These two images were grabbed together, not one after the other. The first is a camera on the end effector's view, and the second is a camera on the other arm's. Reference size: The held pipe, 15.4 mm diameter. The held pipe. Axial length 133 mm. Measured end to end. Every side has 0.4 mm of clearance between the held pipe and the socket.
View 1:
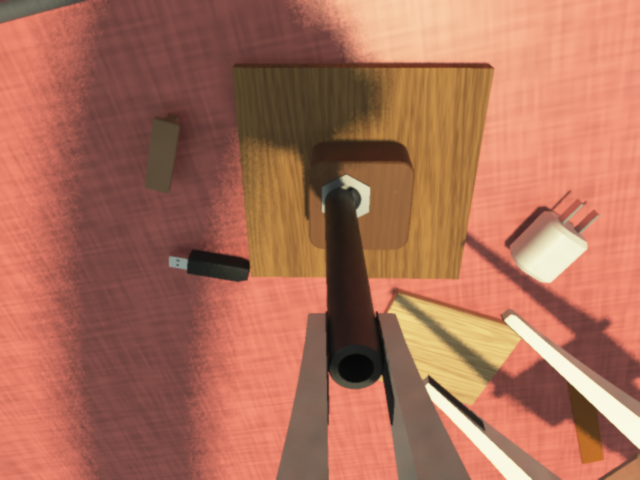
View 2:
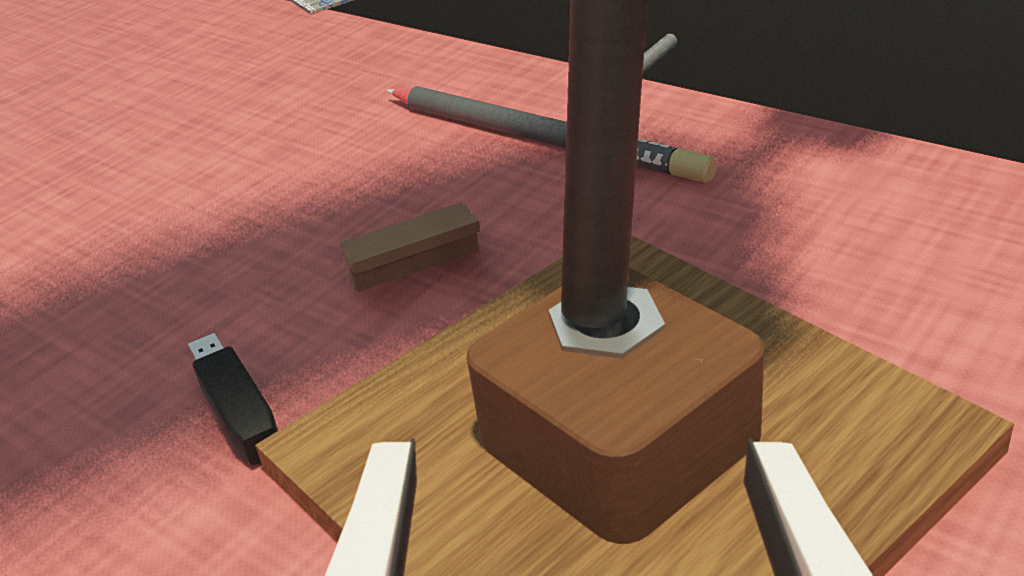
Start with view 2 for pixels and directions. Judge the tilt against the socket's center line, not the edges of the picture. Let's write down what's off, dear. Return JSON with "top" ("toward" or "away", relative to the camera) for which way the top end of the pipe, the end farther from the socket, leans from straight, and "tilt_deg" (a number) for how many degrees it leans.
{"top": "away", "tilt_deg": 4}
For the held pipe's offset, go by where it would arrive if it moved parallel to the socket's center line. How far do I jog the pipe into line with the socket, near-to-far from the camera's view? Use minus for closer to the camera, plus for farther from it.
-1.8 mm
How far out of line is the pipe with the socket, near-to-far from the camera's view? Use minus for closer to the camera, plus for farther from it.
+1.8 mm
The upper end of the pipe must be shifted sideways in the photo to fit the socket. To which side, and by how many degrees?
Left, 6°
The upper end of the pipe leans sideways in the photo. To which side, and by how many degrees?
Right, 6°
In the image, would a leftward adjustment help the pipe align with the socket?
No
